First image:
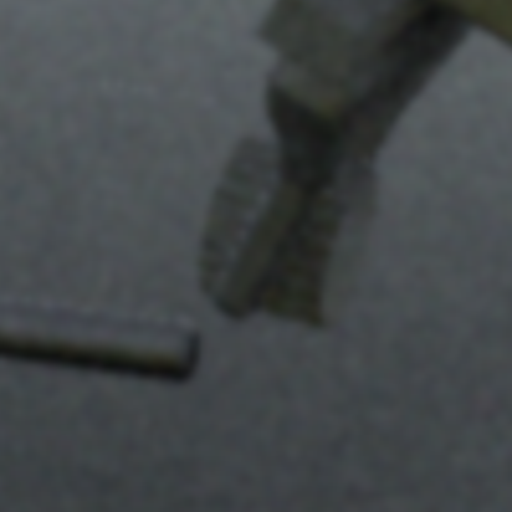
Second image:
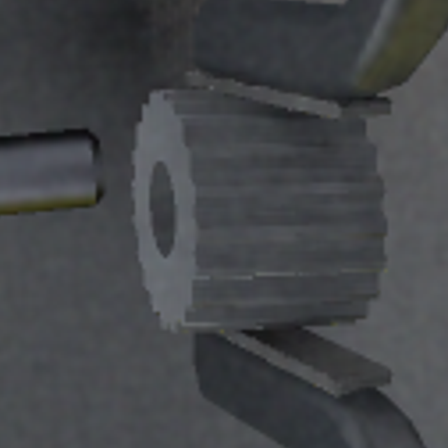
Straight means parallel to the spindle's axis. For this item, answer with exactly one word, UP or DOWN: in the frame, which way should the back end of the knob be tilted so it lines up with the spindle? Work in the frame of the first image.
UP
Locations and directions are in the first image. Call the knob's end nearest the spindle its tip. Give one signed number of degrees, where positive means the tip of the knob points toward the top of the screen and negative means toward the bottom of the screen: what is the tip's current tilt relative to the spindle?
8.9
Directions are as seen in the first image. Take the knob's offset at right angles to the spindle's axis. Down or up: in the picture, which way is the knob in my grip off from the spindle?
up
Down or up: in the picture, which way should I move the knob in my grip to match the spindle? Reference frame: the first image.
down
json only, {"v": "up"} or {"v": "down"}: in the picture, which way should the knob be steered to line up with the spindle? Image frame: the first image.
{"v": "down"}
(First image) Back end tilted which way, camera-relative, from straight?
Toward the camera.
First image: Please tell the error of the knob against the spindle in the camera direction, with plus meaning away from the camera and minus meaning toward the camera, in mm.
-6.3 mm
